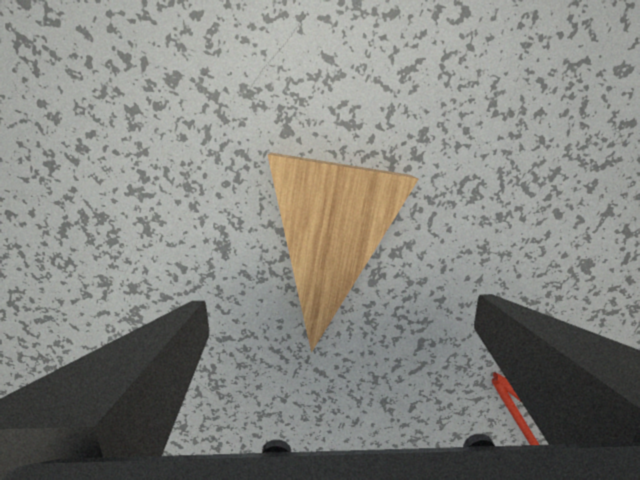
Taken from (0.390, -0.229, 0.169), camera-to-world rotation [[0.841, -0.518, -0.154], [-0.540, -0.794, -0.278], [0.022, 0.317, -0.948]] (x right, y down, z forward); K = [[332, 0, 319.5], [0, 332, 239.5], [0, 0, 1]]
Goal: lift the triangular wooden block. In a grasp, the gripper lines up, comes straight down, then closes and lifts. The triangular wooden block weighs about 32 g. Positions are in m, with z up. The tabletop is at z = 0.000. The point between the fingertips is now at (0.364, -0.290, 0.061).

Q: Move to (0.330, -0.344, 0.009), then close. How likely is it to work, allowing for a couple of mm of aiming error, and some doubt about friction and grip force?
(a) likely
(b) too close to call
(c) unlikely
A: c

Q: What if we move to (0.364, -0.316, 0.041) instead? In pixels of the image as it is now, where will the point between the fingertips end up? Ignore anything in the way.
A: (369, 334)

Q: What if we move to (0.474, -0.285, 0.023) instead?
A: (549, 133)

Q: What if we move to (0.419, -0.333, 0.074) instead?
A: (545, 349)

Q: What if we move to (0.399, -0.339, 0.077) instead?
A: (506, 393)
